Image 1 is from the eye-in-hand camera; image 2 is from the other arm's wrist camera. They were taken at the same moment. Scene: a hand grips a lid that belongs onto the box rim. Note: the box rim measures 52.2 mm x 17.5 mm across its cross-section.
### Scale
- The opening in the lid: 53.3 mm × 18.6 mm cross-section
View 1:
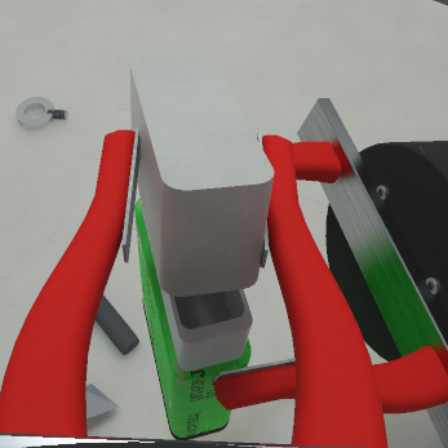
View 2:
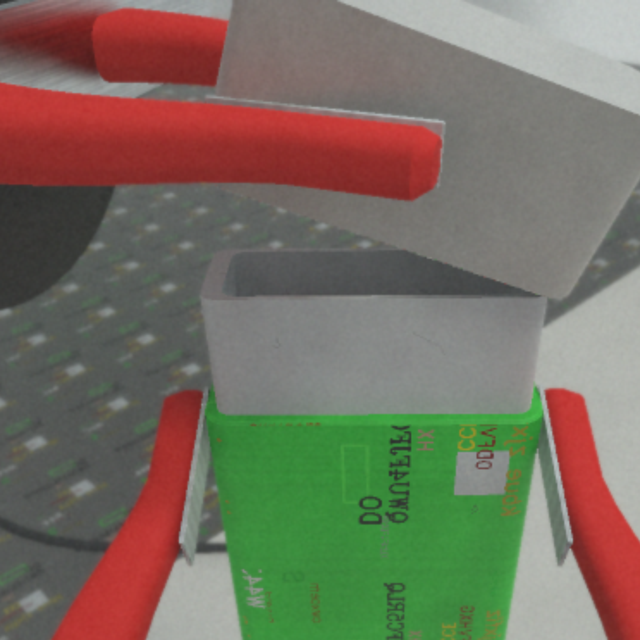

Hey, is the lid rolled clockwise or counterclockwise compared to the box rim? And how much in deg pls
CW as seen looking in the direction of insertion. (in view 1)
Clockwise, 3°
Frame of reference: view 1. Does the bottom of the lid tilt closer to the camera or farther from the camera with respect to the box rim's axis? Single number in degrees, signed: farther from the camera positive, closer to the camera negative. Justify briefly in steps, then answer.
If it were straight, the lid would be seen about 31° from end-on
It's seen about 51° from end-on
Its top leans 51 - 31 = 20° farther from the camera, so its bottom points closer to the camera
=> -20
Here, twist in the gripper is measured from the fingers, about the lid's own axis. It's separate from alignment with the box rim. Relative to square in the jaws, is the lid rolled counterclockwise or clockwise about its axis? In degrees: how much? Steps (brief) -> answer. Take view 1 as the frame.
Across its bottom, its midline runs from (143, 211) to (228, 202)
Square in the fingers, that would run from (142, 204) to (230, 209)
So it's rolled about 13° counterclockwise
=> Counterclockwise, 13°
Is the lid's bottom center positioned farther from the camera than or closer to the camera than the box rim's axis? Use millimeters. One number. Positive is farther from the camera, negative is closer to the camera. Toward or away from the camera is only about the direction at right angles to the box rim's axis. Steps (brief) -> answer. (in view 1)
View 1: bottom at (186, 206), box rim at (190, 236)
View 2: bottom at (393, 210), box rim at (373, 271)
Let g be the gap along the axis, d the offset away from view 1's camera, and s the offset to the right in view 1
s ≈ -1.3 mm
In view 1 it looks 7.0 mm out along the axis: 0.47 g + 0.88 d + 0.01 s = 7.0
In view 2 it looks 8.9 mm out along the axis: 0.9 g - 0.12 d - 0.43 s = 8.9
Solving: g = 9.6 mm, d = 2.8 mm
=> 2.8
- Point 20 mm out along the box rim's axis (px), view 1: (192, 194)
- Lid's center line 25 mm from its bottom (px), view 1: (191, 118)
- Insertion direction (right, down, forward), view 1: [-0.03, 0.61, 0.79]
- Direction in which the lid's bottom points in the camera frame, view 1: [-0.05, 0.84, 0.54]
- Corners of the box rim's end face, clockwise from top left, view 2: (215, 249), (530, 246), (551, 297), (197, 300)
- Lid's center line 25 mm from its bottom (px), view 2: (459, 41)
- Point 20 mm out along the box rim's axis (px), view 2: (373, 142)
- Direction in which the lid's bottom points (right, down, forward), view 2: [-0.31, 0.69, 0.65]
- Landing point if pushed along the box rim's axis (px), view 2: (392, 270)
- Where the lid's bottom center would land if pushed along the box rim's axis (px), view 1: (185, 226)
